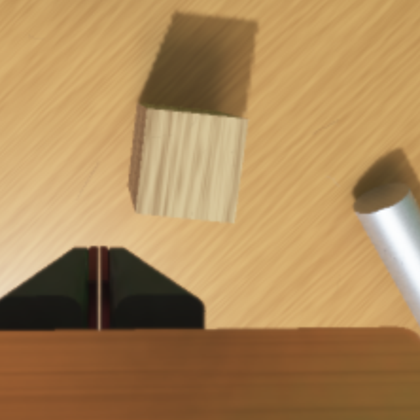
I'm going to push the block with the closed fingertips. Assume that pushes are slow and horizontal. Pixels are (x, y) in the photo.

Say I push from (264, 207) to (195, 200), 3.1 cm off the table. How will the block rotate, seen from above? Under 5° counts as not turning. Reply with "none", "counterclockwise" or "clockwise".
clockwise
